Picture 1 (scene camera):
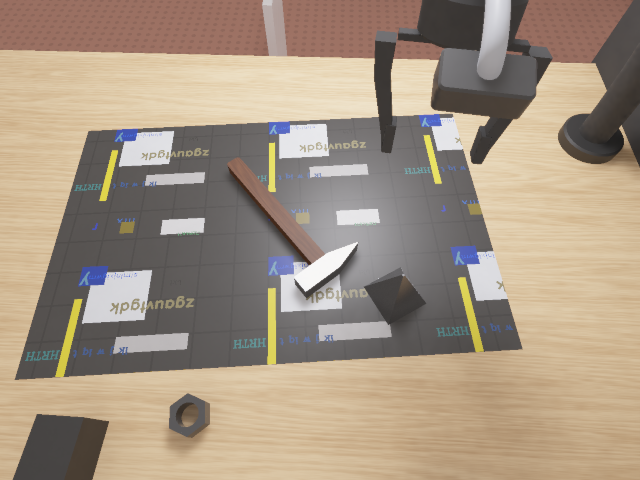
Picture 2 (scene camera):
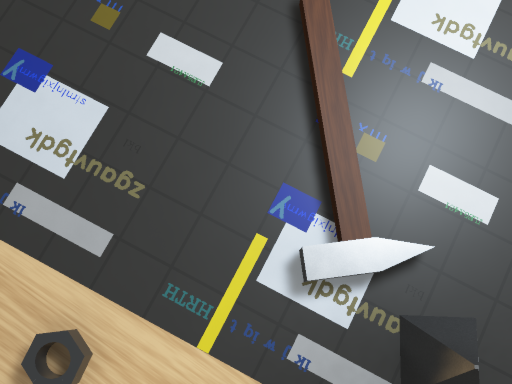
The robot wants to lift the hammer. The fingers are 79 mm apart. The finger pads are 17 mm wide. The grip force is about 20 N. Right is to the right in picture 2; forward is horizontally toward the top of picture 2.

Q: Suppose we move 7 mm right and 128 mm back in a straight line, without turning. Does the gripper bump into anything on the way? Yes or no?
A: No
